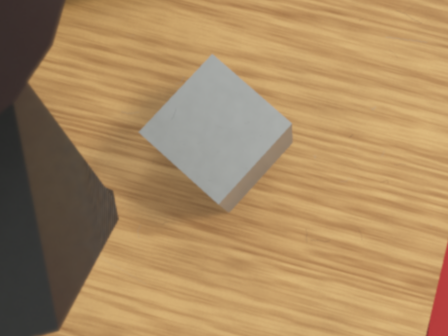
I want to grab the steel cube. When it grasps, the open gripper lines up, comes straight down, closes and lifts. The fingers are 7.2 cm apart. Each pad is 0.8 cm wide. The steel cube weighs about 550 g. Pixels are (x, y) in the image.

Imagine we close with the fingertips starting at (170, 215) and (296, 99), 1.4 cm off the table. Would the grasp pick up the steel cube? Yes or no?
Yes
